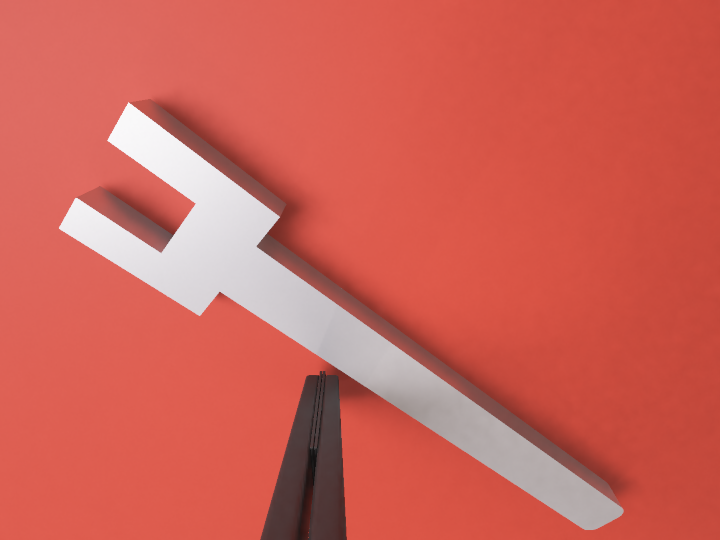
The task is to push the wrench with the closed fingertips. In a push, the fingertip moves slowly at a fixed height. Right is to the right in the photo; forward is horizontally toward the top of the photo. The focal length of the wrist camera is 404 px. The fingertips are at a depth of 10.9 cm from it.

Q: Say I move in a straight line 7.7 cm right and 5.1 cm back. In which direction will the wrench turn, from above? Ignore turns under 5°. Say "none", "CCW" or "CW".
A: none

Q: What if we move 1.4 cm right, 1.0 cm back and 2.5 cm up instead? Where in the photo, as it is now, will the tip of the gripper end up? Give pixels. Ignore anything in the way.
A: [379, 505]

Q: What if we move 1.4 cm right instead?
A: [376, 391]

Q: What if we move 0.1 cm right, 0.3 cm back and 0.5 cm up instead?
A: [327, 413]

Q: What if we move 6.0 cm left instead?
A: [101, 391]
